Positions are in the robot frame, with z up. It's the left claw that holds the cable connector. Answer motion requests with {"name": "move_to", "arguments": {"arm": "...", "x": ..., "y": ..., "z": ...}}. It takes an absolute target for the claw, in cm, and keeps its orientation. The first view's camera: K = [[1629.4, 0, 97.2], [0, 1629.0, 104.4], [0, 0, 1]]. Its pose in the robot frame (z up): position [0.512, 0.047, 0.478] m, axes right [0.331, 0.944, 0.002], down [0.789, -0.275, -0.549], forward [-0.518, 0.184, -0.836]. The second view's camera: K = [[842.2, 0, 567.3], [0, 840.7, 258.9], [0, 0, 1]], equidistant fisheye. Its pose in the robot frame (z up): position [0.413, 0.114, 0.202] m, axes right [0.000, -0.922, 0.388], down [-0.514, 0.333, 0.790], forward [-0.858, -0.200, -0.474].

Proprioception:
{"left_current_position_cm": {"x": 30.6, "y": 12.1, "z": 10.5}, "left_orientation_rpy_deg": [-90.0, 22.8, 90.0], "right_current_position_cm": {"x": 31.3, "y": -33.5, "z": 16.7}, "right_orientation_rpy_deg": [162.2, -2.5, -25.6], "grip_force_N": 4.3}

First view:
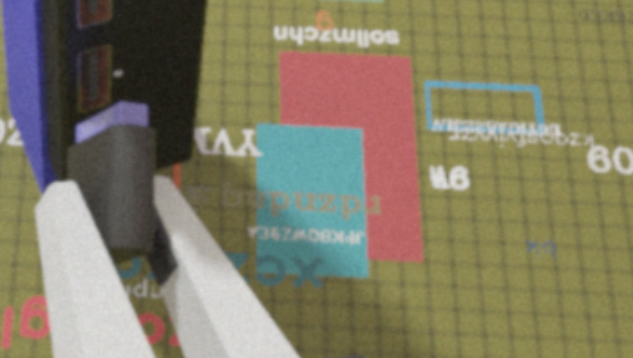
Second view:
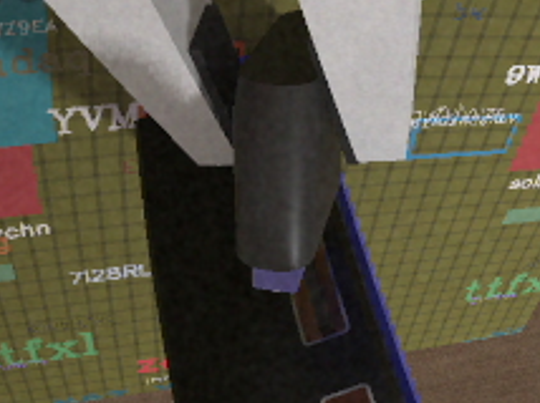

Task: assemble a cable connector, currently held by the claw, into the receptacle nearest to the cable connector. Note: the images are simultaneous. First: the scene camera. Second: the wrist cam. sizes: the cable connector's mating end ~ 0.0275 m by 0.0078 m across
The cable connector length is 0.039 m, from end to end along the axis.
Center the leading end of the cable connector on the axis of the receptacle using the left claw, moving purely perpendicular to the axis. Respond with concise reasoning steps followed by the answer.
Now at {"x": 30.6, "y": 12.1, "z": 10.5}
Move by {"x": 0.0, "y": 0.0, "z": -0.1}
x: 30.6 + 0.0 = 30.6
y: 12.1 + 0.0 = 12.1
z: 10.5 - 0.1 = 10.4
Answer: {"name": "move_to", "arguments": {"arm": "left", "x": 30.6, "y": 12.1, "z": 10.4}}
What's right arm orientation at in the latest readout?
[162.2, -2.5, -25.6]
